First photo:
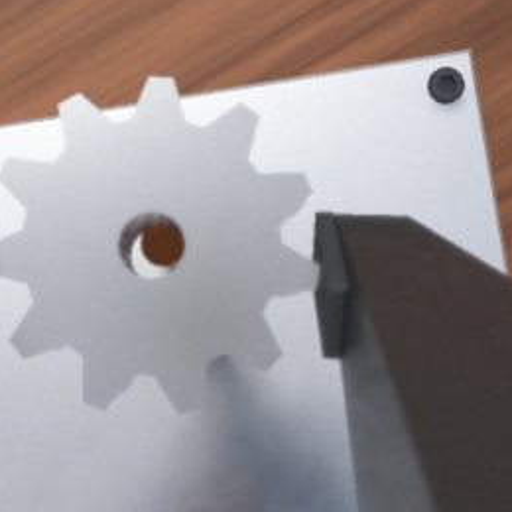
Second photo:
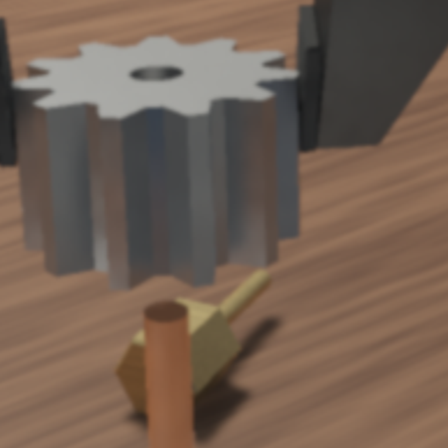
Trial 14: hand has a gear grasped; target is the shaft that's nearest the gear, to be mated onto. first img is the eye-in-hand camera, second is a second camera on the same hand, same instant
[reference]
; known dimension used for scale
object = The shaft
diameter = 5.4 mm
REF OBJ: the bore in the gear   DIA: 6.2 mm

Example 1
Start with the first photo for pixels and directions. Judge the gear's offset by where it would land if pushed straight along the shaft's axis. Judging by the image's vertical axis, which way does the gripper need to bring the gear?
Up

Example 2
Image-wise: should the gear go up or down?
Up

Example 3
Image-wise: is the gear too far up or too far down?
Too far down

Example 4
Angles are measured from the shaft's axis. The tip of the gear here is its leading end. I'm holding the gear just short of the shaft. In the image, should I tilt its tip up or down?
Up

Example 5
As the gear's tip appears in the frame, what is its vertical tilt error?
Tip tilted down
